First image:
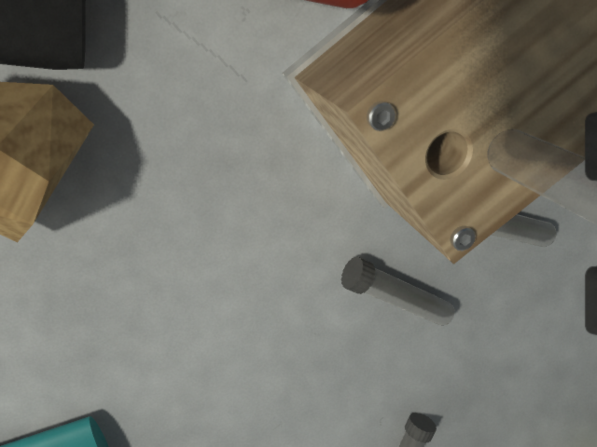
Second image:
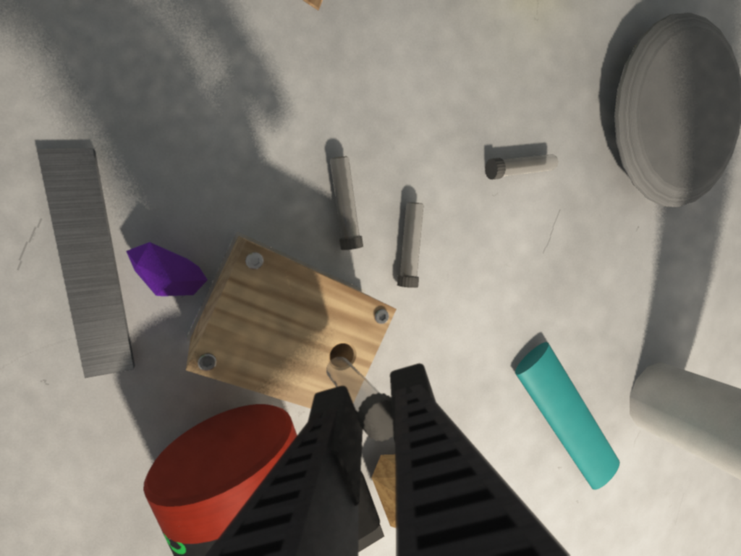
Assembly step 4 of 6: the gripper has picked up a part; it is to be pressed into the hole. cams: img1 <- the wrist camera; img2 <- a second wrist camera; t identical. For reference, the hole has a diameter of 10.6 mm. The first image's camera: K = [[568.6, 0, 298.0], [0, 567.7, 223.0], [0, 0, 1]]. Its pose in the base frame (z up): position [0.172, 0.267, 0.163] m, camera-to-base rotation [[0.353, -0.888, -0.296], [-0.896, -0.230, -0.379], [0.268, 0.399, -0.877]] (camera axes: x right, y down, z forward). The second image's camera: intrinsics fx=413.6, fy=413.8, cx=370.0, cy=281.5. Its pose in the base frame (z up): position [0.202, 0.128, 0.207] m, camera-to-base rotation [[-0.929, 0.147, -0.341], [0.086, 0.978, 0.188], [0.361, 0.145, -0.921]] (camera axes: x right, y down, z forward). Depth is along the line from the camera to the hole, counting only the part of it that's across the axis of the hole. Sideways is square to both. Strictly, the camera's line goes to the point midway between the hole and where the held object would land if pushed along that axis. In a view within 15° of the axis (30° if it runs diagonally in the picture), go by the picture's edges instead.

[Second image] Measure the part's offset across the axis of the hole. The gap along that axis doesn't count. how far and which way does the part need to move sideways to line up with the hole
6.5 mm right
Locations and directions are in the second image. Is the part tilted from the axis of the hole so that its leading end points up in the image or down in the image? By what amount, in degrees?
down, 1.1°
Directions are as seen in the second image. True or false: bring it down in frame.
True
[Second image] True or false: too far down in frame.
False
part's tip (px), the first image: (505, 149)
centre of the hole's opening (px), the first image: (449, 154)
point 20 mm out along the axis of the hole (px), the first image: (498, 183)
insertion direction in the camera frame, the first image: [-0.27, -0.40, 0.88]
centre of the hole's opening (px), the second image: (342, 356)
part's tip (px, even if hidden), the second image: (337, 368)
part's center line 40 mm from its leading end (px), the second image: (377, 413)
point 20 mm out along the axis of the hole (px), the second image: (358, 372)
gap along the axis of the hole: 15.2 mm
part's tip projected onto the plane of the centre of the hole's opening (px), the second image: (327, 355)
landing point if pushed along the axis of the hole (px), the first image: (466, 131)
